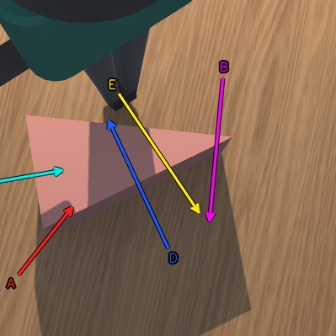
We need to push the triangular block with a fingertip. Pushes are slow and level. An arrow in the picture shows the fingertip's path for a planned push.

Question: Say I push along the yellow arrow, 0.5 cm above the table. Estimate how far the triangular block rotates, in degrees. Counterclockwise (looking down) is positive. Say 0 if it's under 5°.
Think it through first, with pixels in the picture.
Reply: The push goes from [119, 94] to [198, 211].
In the picture, it goes mostly down.
The center of mass is at [104, 166]. Projected to the push's height, it's at [106, 171].
The push's line passes right of the center of mass.
Pushing down, right of the center of mass, turns it clockwise.
Answer: -38
